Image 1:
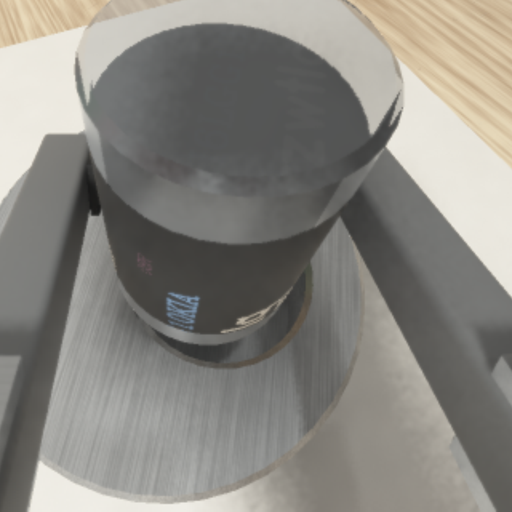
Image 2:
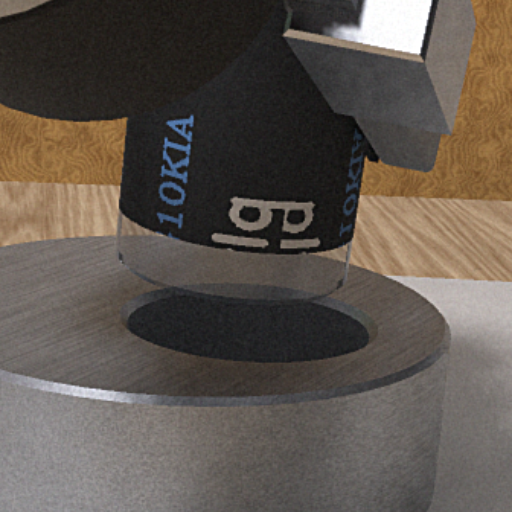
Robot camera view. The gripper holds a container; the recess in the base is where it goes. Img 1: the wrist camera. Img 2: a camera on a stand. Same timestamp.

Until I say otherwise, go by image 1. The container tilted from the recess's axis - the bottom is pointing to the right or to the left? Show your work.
Bottom at (201, 251)
50 mm back along its center line: (216, 165)
If it were straight, that would be at (202, 163)
The difference has a component of 14.0 px to the right
At about 4.28 px/mm, that's 14.0 / 4.28 = 3.3 mm
Its rear end leans asin(3.3 / 50) = 4° that way, so its bottom points to the left
So: left
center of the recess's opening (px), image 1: (217, 266)
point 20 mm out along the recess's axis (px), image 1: (219, 240)
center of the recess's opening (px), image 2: (250, 319)
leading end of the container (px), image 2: (231, 268)
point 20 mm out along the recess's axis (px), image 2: (255, 240)
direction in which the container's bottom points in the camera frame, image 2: [-0.16, 0.93, 0.32]
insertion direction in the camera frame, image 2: [-0.10, 0.95, 0.30]
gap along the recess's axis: 12.2 mm
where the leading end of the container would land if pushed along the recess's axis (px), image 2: (228, 316)
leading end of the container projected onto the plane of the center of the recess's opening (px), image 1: (201, 266)
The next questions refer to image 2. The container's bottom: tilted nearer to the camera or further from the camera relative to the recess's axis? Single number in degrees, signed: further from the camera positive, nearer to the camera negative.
2
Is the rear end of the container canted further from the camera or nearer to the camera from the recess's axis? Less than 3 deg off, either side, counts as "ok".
ok
